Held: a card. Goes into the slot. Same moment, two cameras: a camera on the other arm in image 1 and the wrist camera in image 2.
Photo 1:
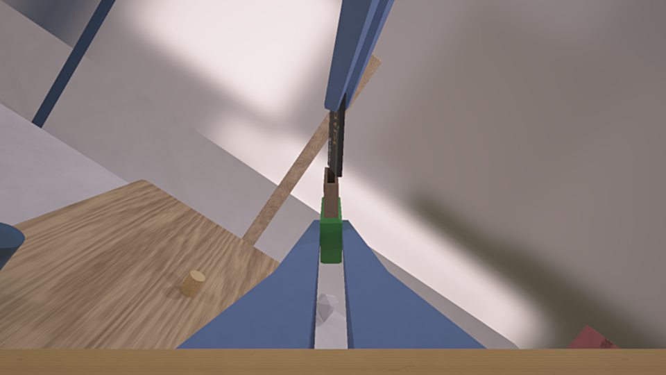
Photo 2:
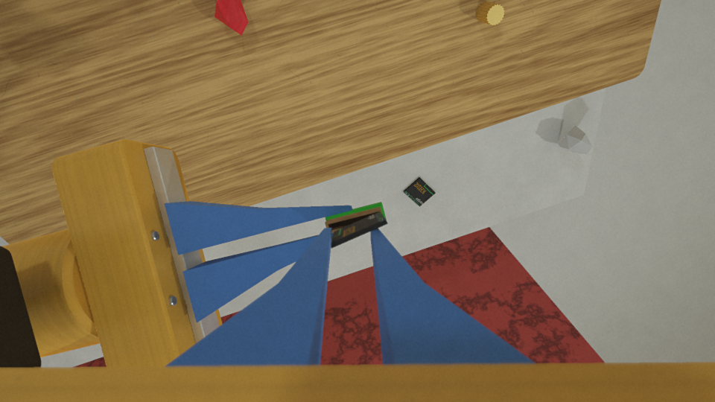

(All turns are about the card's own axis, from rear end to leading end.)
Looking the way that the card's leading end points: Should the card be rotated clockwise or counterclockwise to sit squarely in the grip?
Clockwise
